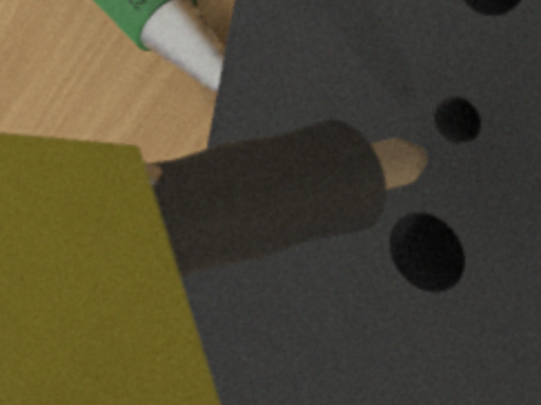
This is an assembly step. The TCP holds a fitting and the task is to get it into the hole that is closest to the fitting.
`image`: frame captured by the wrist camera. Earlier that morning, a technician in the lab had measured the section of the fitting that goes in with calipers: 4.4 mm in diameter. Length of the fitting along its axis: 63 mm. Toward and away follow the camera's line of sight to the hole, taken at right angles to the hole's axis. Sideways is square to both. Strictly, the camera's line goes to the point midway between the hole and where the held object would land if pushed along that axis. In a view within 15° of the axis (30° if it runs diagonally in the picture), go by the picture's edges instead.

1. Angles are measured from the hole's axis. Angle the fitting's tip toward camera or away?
away

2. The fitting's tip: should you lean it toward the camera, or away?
away

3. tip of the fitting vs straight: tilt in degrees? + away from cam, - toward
-14°

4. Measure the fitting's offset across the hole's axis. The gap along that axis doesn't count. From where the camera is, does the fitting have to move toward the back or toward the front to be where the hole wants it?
front

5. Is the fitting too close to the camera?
No.

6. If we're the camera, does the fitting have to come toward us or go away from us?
toward us

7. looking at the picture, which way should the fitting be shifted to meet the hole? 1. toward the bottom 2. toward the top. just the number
2
